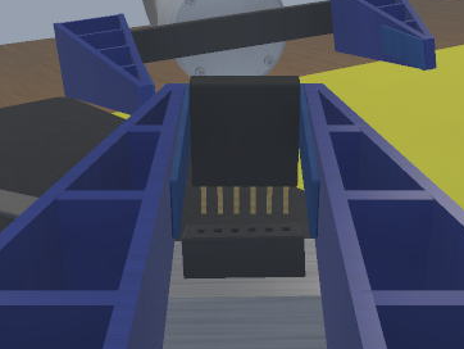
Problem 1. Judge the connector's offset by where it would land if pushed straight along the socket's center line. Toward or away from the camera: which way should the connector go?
Toward the camera
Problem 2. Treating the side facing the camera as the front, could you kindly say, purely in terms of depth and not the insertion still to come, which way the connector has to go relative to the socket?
Toward the front
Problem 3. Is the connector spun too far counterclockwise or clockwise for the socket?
Counterclockwise
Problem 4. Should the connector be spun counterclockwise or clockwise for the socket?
Clockwise
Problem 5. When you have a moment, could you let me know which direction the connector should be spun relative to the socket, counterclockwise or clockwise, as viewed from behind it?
Clockwise
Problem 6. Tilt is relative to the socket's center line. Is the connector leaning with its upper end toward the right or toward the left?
Its upper end is leaning toward the right.
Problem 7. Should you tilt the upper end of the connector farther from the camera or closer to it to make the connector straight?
farther
